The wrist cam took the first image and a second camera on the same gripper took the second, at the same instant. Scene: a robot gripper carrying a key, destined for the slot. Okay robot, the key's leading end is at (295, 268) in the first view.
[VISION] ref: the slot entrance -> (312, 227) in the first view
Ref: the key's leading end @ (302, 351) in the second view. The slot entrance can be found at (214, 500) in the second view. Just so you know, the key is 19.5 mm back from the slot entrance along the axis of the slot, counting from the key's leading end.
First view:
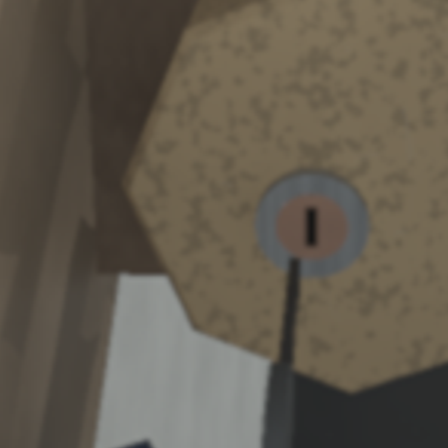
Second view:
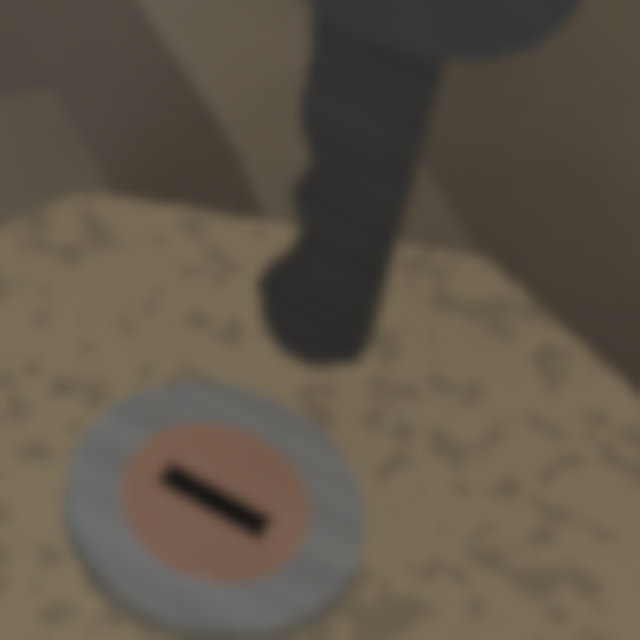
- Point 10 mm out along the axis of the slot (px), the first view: (309, 255)
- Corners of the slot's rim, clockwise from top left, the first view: (305, 206), (318, 206), (318, 247), (305, 247)
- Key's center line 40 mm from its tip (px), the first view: (279, 436)
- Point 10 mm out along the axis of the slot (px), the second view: (228, 425)
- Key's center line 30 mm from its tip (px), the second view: (370, 51)
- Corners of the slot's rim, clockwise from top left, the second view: (171, 461), (274, 518), (259, 540), (155, 482)
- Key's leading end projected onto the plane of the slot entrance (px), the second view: (268, 503)
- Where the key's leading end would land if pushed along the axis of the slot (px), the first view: (301, 211)
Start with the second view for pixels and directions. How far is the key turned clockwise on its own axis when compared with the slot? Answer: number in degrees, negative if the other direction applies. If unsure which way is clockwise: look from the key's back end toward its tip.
0
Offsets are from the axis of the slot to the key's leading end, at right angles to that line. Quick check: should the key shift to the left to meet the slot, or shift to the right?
It should shift to the left.
